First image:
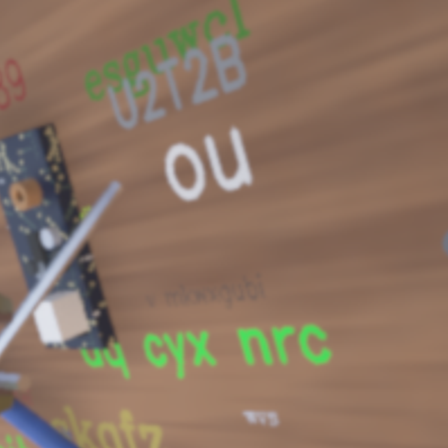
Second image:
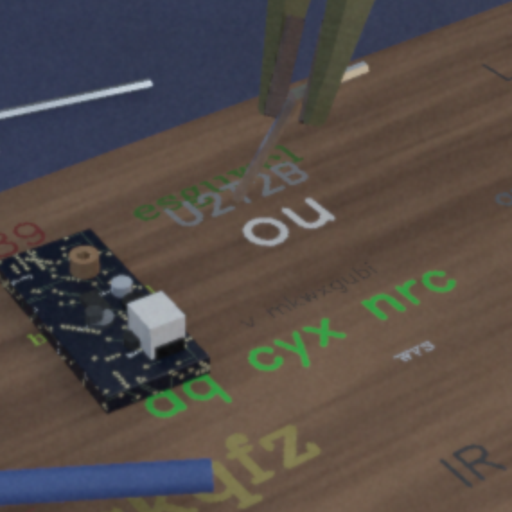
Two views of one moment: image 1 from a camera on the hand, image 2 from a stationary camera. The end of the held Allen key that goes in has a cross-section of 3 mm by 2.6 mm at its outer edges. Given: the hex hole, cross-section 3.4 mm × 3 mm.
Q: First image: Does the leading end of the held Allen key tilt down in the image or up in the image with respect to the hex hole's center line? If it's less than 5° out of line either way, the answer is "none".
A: Up
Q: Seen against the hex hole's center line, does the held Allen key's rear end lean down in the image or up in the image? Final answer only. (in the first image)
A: Down
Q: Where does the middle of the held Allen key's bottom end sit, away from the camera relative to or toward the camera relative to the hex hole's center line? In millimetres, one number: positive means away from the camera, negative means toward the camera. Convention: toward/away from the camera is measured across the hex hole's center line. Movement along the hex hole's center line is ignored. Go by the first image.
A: -42
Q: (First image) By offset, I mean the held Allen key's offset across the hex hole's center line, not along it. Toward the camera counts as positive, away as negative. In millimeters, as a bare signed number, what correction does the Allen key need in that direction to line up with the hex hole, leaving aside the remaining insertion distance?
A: -42
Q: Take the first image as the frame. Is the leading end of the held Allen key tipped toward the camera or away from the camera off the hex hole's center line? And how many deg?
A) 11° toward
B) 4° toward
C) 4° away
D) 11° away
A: B
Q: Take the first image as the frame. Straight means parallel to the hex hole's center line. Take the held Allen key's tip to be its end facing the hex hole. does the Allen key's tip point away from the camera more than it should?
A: no
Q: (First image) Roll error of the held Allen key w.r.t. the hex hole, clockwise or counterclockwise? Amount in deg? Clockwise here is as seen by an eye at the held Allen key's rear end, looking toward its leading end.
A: Hard to tell from this view: somewhere between 26° clockwise and 17° counterclockwise. A closer look or another angle would help.
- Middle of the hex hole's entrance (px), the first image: (18,196)
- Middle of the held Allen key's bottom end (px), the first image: (117,184)
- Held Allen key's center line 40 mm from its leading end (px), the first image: (11,331)
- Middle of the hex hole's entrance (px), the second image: (83,254)
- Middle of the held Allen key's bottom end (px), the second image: (237,197)
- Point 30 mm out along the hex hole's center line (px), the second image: (77,150)
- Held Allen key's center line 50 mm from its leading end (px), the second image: (295,97)
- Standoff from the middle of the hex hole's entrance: 2 mm
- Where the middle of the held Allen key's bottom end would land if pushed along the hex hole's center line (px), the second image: (237,204)
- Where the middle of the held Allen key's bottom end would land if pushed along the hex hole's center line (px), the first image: (124,182)
